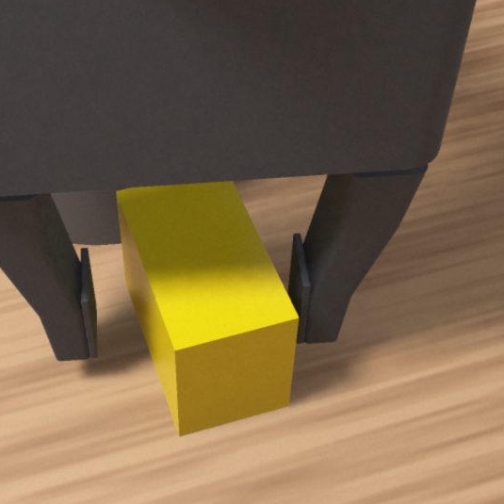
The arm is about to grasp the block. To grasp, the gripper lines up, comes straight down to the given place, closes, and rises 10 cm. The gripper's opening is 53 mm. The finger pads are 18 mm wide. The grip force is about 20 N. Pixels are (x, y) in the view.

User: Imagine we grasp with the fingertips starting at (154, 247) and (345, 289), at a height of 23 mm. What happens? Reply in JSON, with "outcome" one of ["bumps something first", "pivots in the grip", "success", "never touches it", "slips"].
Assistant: {"outcome": "bumps something first"}
